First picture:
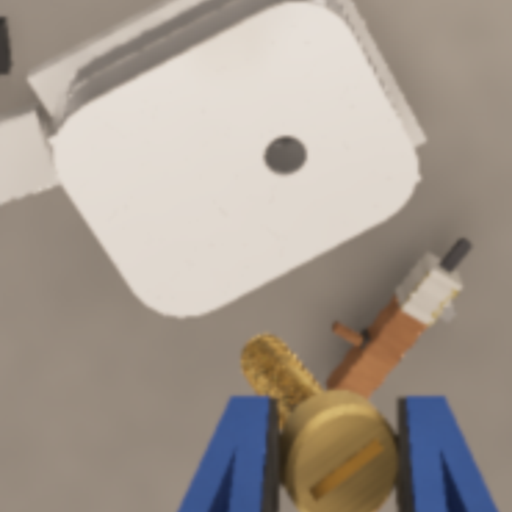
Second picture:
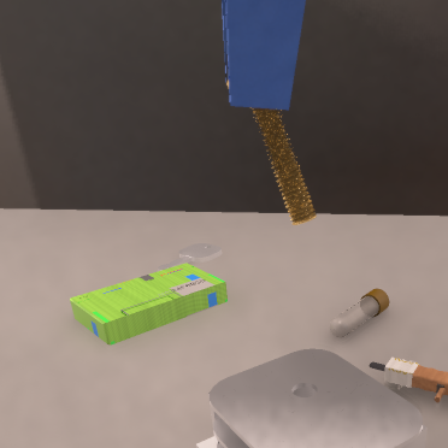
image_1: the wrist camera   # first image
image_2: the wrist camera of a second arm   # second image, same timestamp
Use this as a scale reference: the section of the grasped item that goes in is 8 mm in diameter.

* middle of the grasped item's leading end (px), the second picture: (304, 220)
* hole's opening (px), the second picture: (304, 389)
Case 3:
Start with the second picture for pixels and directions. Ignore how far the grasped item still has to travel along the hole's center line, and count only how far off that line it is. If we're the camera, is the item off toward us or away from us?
toward us
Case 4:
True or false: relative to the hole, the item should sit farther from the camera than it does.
True
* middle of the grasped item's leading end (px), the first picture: (263, 357)
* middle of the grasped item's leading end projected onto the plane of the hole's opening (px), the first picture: (238, 158)
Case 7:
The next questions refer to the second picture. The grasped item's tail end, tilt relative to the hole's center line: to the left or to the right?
left
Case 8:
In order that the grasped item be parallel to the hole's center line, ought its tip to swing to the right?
no
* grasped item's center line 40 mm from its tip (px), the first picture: (341, 462)
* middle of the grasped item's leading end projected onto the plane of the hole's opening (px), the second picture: (309, 405)
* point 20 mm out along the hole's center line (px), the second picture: (303, 343)
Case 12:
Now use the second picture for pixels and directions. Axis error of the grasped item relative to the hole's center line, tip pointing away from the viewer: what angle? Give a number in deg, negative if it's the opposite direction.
-8
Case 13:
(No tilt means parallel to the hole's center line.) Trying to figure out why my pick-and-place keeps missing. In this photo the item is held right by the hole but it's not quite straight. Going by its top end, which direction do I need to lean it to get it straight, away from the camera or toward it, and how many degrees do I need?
Toward the camera, 8°
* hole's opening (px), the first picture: (285, 155)
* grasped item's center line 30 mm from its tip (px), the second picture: (268, 116)
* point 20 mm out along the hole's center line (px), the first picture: (295, 202)
